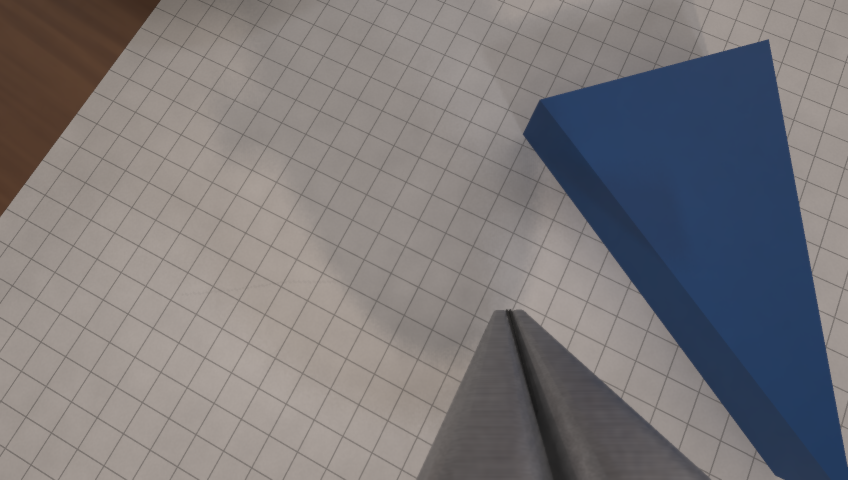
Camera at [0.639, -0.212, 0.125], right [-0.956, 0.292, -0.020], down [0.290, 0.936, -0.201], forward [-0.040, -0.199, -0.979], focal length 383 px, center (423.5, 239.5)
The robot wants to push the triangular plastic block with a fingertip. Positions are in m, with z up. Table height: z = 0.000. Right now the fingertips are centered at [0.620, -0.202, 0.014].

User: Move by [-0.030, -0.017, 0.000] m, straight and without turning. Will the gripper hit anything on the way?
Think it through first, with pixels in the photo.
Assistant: Path of the gripper's tip: [505, 331] to [583, 244]
Height above the table: 0.014 m to 0.014 m
Nothing is in the way.
Answer: No.

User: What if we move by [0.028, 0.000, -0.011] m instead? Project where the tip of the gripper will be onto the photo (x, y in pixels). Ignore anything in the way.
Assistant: [412, 357]
